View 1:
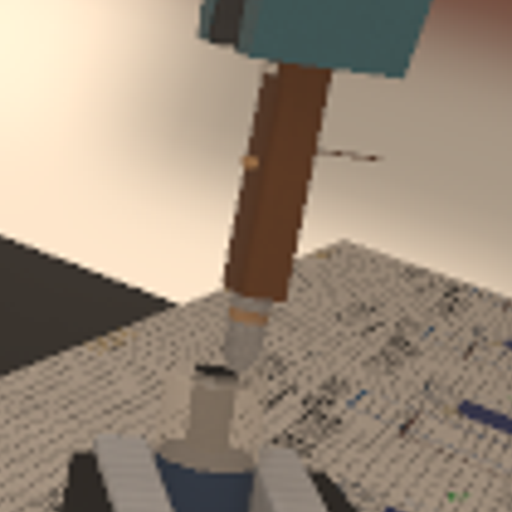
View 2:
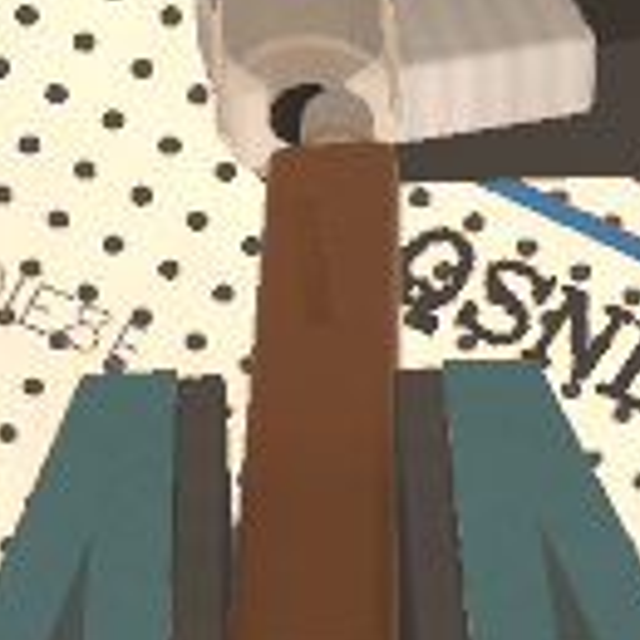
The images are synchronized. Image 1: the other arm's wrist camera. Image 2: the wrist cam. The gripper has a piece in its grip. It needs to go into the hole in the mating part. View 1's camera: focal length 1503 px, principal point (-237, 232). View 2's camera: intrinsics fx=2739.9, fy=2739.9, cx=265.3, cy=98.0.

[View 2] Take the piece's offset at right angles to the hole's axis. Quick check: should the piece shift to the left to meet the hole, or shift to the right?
It should shift to the left.

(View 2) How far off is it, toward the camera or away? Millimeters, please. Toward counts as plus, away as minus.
+1.6 mm

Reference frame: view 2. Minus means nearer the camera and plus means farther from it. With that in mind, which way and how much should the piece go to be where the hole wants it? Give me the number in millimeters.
+1.6 mm

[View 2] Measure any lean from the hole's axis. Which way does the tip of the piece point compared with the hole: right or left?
Right

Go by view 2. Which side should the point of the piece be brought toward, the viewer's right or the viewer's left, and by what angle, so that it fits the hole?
The viewer's left, 3°

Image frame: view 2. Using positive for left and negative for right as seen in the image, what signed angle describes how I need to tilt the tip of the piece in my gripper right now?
3°

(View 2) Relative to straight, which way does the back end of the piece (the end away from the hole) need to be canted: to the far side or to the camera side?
Far side

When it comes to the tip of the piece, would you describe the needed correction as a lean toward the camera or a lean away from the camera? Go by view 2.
Toward
